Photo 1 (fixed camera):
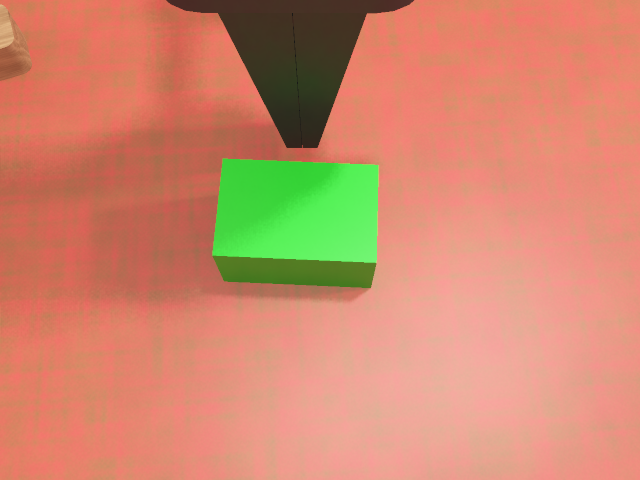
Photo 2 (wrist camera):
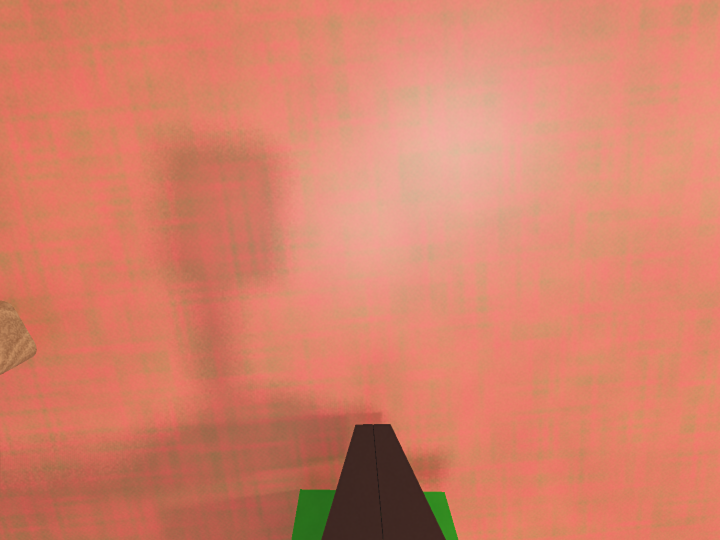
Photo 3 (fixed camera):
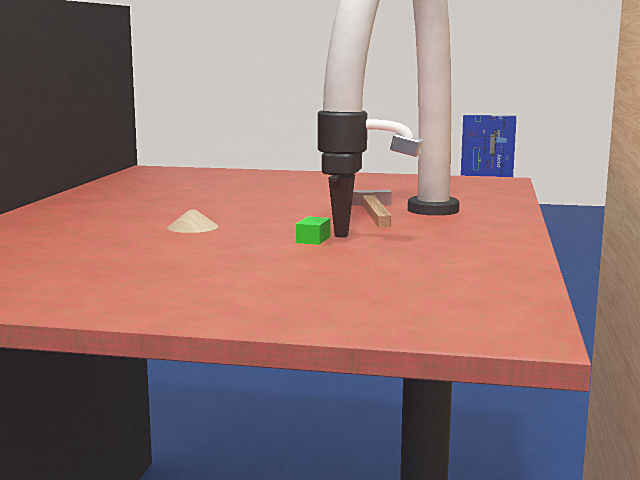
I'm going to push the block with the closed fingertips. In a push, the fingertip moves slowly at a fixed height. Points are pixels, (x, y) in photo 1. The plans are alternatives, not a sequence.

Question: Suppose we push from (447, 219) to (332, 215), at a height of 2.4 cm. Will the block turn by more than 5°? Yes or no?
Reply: No

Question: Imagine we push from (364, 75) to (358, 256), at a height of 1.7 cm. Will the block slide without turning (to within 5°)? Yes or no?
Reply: No

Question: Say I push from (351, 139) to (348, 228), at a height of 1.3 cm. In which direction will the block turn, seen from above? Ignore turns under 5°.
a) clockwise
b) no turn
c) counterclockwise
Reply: a
